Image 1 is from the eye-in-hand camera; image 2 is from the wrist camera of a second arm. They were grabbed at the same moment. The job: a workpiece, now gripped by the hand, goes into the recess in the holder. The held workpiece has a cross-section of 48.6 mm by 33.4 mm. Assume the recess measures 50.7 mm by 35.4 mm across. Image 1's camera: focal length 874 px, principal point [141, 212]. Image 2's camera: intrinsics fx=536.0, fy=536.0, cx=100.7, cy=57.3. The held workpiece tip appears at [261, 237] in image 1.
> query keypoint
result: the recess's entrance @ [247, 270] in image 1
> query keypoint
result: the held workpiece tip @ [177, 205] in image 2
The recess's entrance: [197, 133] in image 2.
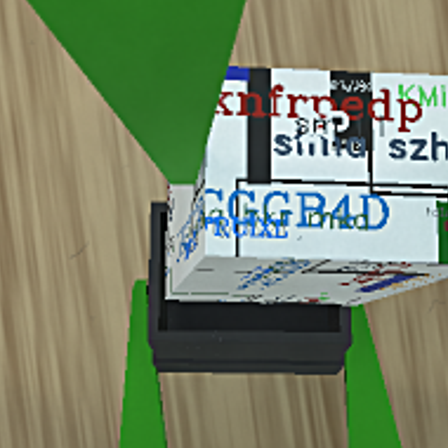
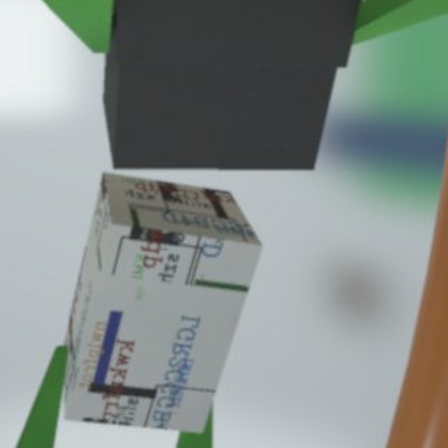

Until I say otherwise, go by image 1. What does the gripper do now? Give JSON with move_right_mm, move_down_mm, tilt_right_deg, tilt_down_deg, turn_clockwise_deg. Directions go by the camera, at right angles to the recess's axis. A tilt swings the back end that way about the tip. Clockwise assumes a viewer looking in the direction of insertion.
{"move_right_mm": -3.2, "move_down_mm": 1.4, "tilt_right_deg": -9, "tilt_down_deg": -7, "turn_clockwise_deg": 0}
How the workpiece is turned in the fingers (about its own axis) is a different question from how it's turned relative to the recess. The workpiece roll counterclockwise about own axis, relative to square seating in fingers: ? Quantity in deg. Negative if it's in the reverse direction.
0
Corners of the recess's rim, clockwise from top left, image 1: [160, 211], [335, 210], [340, 332], [158, 330]
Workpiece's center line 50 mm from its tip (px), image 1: [309, 195]
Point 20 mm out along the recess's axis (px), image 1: [248, 251]
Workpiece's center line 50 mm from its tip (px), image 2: [144, 328]
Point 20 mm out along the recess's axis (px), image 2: [190, 186]
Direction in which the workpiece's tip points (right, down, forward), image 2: [0.20, -0.95, -0.25]
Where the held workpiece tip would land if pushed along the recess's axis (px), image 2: [186, 130]
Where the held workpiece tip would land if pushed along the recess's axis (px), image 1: [258, 265]
